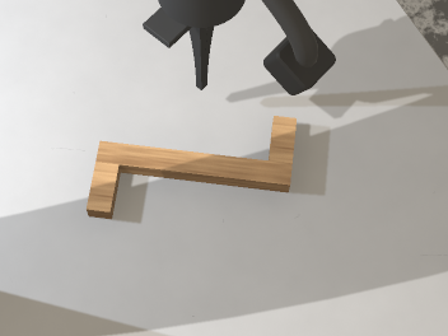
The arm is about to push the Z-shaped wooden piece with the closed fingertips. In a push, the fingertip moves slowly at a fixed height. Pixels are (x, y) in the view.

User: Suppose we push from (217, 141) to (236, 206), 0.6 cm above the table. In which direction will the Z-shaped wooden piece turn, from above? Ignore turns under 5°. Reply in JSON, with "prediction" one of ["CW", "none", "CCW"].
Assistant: {"prediction": "CW"}
